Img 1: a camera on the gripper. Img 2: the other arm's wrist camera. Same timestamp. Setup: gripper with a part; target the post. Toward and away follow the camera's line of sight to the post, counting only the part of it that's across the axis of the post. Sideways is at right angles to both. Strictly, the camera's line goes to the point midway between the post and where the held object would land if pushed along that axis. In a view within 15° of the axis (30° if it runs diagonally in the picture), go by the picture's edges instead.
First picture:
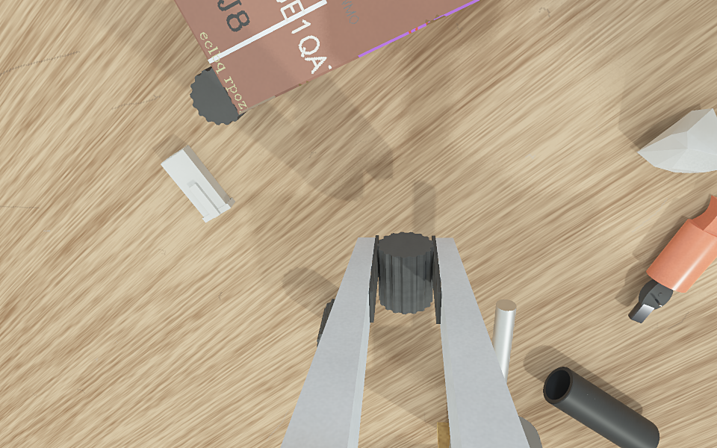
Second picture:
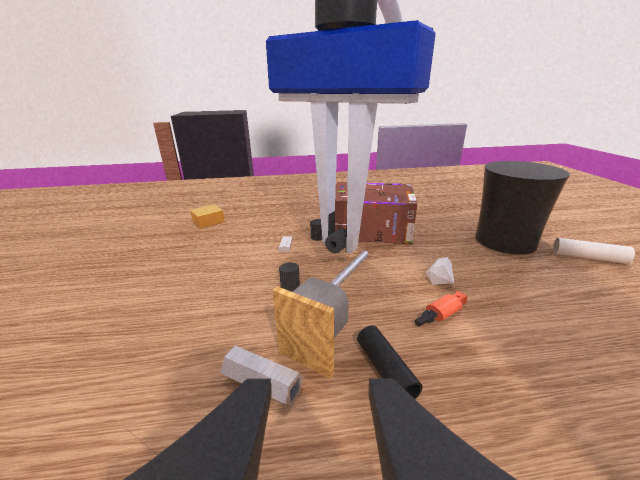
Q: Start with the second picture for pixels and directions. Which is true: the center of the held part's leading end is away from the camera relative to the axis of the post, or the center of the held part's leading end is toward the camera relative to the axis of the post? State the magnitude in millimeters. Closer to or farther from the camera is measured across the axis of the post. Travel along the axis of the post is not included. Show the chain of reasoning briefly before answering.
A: The second picture: leading end at (333, 244), post at (365, 254)
The first picture: leading end at (405, 298), post at (506, 305)
Let g be the gap along the axis, d the offset away from the second picture's camera, and s the offset downward in the second picture
s ≈ -23.6 mm
In the second picture it looks -13.6 mm out along the axis: 0.6 g - 0.8 d - 0.06 s = -13.6
In the first picture it looks -2.8 mm out along the axis: 0.82 g + 0.35 d + 0.46 s = -2.8
Solving: g = 1.4 mm, d = 19.8 mm
Answer: Away, 19.8 mm

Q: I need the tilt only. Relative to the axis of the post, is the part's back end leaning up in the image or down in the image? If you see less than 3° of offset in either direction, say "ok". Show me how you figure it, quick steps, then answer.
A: Leading end at (333, 244)
10 mm back along its center line: (338, 240)
If it were straight, that would be at (338, 240)
The difference has a component of 0.2 px down in the image
At about 1.13 px/mm, that's 0.2 / 1.13 = 0.2 mm
Its back end leans asin(0.2 / 10) = 1° that way, so its leading end points up in the image
Answer: ok

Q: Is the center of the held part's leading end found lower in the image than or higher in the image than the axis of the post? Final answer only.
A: Higher
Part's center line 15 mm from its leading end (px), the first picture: (405, 256)
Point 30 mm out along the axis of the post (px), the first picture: (516, 218)
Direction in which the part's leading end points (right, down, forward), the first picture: [0.05, 0.90, 0.42]
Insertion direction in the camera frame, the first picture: [0.04, 0.89, 0.45]
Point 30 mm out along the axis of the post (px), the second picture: (379, 239)
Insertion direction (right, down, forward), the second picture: [-0.54, 0.39, -0.75]
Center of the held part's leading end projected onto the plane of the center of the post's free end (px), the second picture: (332, 245)
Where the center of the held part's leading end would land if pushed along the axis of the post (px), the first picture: (405, 302)
